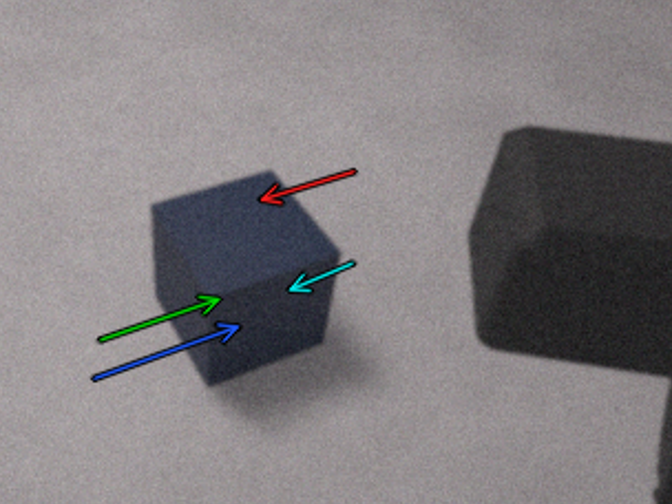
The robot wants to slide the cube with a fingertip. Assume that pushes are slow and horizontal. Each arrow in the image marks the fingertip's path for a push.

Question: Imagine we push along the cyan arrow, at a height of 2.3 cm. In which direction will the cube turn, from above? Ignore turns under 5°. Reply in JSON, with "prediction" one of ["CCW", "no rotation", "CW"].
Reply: {"prediction": "CW"}

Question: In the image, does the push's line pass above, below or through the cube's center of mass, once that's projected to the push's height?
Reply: Below it

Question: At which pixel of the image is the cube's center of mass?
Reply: (239, 276)

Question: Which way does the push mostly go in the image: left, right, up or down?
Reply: left

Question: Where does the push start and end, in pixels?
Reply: From (352, 263) to (290, 289)
